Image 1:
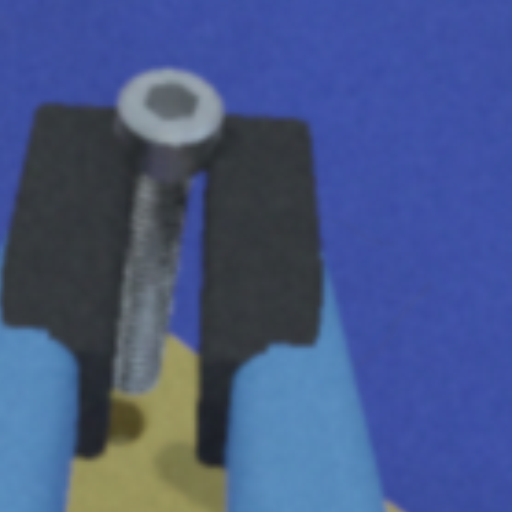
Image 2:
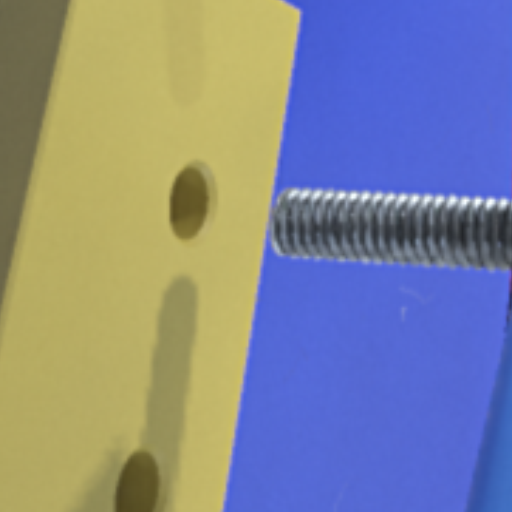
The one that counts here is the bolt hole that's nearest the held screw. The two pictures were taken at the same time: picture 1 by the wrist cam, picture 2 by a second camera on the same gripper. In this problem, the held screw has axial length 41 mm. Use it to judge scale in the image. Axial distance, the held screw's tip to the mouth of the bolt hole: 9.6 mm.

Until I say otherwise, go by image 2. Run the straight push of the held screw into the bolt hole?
Not yet. Tilt the held screw's tail end 3 degrees toward the top of the picture, pivoting on its tip. Shift the held screw 0.0016 m toward the top of the picture. Then guide it straight in.
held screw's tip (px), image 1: (132, 374)
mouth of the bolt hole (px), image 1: (117, 419)
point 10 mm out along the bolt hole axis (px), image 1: (120, 365)
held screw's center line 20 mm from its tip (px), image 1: (149, 254)
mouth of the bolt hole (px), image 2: (193, 203)
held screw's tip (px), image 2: (284, 222)
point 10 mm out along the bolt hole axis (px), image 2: (290, 202)
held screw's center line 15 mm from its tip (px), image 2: (439, 230)
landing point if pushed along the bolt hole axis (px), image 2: (192, 222)
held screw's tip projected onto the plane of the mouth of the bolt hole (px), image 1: (129, 426)

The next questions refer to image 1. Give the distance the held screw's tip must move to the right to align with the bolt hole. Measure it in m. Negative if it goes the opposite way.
-0.0014

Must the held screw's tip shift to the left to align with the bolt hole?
yes
